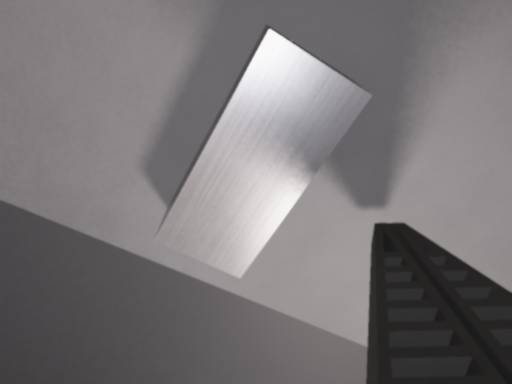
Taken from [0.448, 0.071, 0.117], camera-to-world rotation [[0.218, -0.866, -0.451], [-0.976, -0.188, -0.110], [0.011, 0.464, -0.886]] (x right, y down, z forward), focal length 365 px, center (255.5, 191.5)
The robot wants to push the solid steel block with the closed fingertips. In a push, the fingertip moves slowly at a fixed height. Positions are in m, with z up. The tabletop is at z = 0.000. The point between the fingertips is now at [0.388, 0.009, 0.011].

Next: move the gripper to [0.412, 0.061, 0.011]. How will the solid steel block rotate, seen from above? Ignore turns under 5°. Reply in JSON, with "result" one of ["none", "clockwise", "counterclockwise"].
{"result": "counterclockwise"}

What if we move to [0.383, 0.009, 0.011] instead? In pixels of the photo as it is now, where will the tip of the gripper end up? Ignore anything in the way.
[381, 245]

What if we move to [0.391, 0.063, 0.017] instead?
[235, 207]
